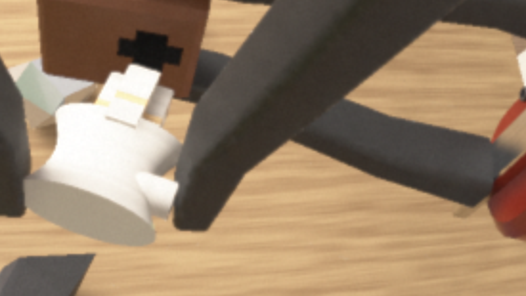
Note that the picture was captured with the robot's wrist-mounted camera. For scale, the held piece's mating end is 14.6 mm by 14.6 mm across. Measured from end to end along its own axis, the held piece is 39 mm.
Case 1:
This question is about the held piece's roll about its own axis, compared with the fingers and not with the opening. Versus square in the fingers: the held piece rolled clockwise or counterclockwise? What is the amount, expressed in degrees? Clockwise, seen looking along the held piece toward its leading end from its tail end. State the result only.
3° clockwise

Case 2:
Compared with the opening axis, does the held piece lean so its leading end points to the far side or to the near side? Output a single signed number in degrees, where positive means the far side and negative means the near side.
17

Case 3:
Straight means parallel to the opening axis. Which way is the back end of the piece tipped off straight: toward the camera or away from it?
The back end is tipped toward the camera.

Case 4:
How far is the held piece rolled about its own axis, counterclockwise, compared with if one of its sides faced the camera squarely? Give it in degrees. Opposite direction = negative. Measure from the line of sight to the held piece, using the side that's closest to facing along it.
11

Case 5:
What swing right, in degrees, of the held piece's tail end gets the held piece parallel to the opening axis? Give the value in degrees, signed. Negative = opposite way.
10

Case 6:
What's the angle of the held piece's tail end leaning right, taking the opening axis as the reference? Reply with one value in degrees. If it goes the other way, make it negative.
-10

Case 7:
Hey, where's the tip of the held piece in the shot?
[141, 91]

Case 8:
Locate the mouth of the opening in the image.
[149, 51]

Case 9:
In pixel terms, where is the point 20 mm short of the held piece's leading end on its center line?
[113, 149]

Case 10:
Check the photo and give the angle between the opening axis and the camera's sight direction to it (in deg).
54

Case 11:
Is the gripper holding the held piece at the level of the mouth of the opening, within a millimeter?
No

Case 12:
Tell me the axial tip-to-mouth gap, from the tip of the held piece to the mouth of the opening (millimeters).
11

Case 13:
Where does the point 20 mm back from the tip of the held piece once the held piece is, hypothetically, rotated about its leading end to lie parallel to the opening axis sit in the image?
[127, 168]

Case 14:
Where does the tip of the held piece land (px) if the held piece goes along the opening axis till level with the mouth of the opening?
[148, 51]
